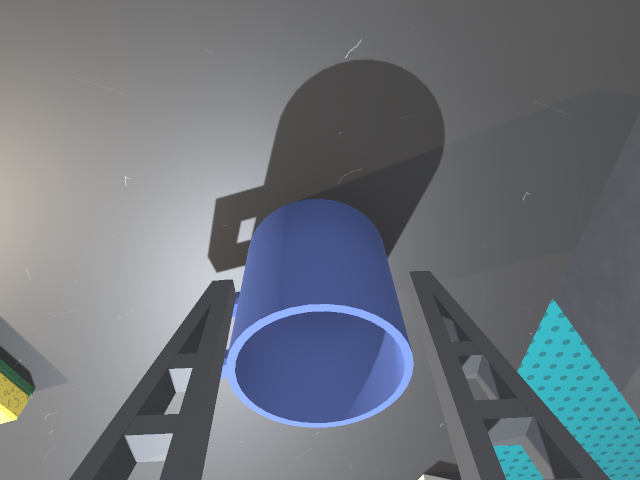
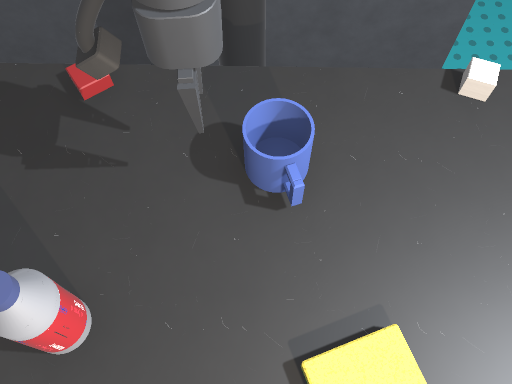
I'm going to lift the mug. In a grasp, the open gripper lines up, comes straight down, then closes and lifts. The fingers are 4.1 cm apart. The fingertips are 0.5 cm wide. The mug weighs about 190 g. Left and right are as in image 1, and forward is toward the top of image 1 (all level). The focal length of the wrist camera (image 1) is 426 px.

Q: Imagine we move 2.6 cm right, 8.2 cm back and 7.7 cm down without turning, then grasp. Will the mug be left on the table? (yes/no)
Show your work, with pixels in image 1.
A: Open fingertips: (328, 312) and (411, 308)
Their height above the table: 3.7 cm
Way in: clear.
The fingers overlap it by 4.1 cm from their tips.
Width at the pads: 0.5 cm
Once gripped, the pads press on it about 10° from head-on.
Weight: about 190 g
Center of mass: (306, 301), 4.2 cm horizontally from the middle of where it's gripped
The pads can hold that.
Answer: no

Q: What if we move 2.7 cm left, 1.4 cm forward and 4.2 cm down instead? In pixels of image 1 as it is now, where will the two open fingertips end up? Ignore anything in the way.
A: (157, 161) and (295, 155)
